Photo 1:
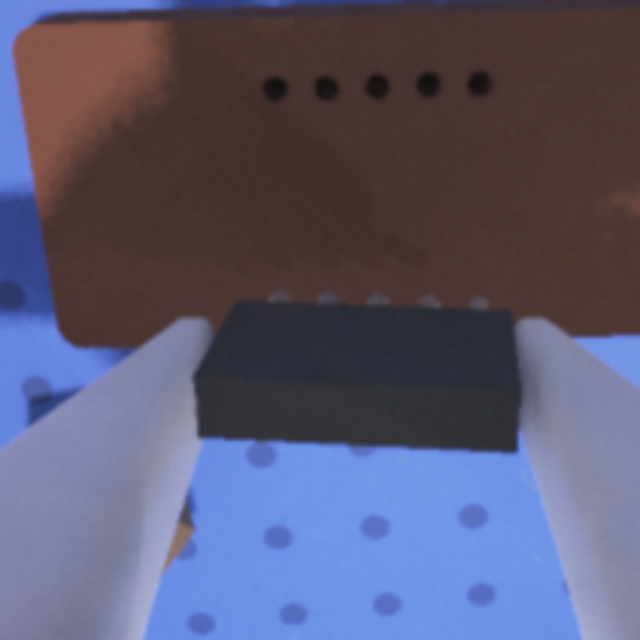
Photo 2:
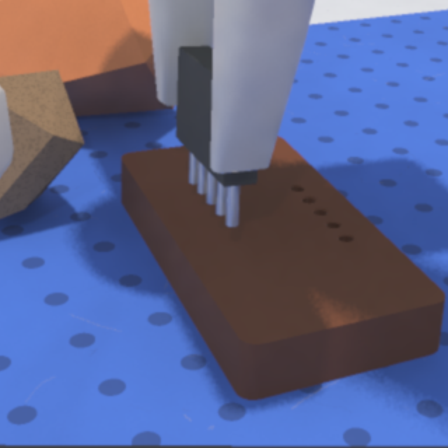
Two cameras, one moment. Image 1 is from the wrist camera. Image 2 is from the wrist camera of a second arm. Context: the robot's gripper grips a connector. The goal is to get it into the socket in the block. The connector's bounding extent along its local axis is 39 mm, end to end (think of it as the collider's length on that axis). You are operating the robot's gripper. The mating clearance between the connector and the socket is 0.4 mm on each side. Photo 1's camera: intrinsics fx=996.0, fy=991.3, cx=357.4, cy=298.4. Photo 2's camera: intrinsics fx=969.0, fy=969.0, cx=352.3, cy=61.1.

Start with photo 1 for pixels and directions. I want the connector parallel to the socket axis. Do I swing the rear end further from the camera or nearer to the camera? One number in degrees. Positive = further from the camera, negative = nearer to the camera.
2

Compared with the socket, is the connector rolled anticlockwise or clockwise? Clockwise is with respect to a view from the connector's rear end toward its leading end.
Clockwise

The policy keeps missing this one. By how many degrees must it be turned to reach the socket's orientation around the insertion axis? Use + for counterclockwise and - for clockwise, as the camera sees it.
2°

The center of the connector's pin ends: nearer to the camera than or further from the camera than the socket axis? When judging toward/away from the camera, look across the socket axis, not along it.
Further

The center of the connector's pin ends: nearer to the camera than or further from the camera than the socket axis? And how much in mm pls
33.1 mm further

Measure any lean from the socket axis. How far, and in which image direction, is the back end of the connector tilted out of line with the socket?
5° to the left
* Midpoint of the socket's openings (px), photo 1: [377, 87]
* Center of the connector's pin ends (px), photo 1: [378, 302]
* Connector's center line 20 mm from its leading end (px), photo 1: [367, 353]
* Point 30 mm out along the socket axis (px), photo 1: [380, 134]
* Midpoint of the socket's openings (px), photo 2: [320, 211]
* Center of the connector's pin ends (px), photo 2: [212, 202]
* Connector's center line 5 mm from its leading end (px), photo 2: [213, 184]
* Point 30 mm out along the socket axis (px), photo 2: [328, 115]
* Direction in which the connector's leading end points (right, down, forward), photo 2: [-0.07, 0.97, 0.23]
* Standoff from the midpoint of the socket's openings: 8.2 mm
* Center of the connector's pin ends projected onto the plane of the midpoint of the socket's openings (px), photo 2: [211, 229]
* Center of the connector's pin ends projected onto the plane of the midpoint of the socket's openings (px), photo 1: [377, 283]

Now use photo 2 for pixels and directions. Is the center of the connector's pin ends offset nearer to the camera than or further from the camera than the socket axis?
Nearer

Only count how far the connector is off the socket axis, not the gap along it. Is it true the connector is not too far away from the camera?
Yes
